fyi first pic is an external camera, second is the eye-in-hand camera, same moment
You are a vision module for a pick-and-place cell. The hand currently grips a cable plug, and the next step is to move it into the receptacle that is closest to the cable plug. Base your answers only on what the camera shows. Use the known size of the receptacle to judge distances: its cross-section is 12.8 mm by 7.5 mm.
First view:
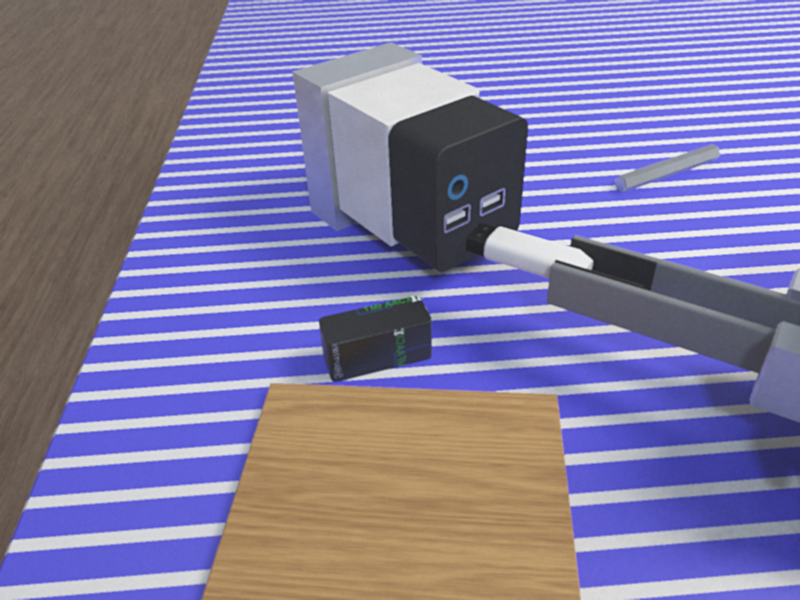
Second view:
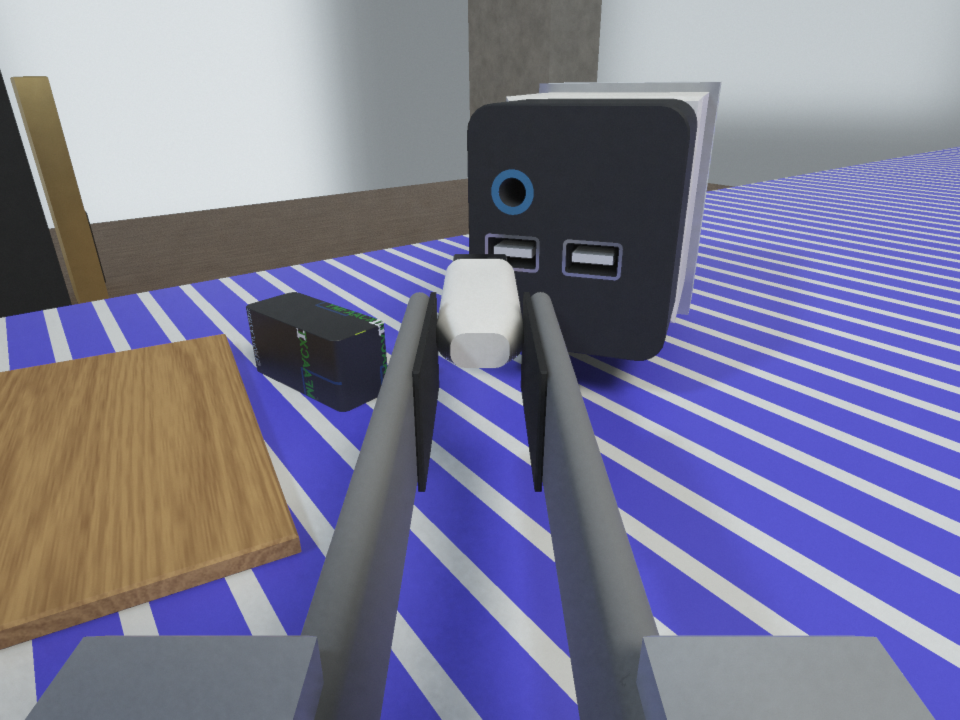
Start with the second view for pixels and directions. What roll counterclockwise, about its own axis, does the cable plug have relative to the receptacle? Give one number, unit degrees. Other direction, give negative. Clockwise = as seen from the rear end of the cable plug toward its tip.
-0.6
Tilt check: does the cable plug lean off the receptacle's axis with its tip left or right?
Left
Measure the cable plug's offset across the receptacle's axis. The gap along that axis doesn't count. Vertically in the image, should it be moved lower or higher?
Higher
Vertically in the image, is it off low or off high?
Low
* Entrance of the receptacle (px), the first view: [457, 218]
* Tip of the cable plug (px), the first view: [473, 236]
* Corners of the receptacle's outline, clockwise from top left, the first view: [445, 216], [468, 205], [468, 220], [445, 231]
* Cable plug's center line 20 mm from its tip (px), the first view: [518, 250]
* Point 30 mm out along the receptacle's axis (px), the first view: [507, 249]
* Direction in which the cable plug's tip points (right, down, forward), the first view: [-0.85, -0.31, 0.43]
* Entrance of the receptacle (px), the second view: [511, 253]
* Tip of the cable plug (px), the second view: [479, 268]
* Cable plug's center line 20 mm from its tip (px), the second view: [479, 295]
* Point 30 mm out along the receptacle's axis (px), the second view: [468, 288]
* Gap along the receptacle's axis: 13.7 mm
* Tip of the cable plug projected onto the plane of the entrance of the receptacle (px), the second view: [498, 254]
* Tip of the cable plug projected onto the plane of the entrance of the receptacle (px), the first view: [451, 222]
